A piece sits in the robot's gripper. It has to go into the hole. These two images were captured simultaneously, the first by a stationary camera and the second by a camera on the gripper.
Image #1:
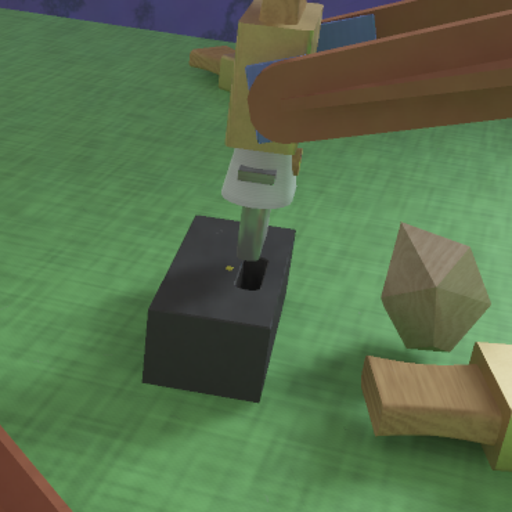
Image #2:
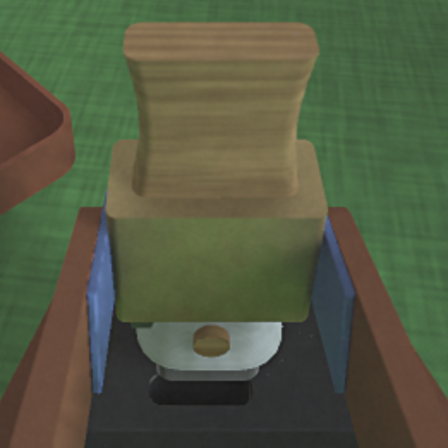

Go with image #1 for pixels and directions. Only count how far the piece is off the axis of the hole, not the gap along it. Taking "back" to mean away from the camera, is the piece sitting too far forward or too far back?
too far back
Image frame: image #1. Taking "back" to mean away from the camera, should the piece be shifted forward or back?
forward
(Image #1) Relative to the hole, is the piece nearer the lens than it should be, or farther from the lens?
Farther
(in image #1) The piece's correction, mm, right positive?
1.2 mm
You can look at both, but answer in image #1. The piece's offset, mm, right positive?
-1.2 mm
